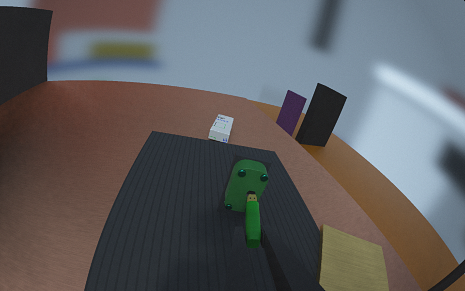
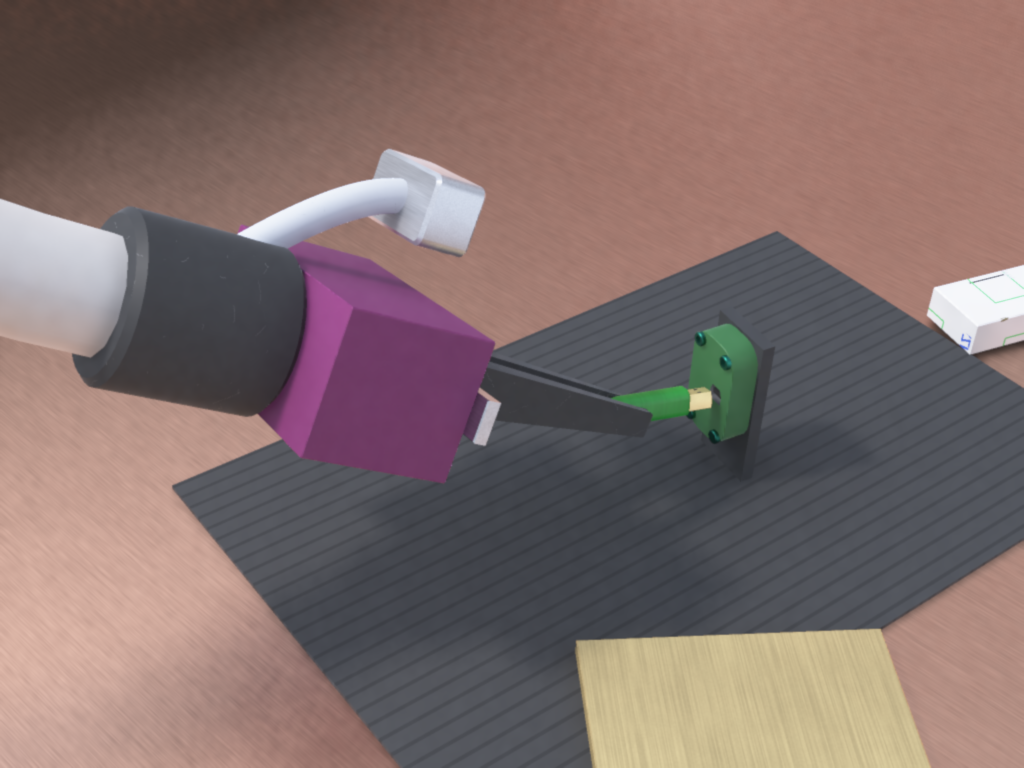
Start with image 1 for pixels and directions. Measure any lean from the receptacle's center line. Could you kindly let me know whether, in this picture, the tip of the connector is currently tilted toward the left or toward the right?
The tip is tilted toward the right.

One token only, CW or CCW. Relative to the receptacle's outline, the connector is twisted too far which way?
CCW

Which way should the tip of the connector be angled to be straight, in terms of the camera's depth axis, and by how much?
Toward the camera, 7.4°

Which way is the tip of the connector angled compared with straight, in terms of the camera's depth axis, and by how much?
Away from the camera, 7.4°
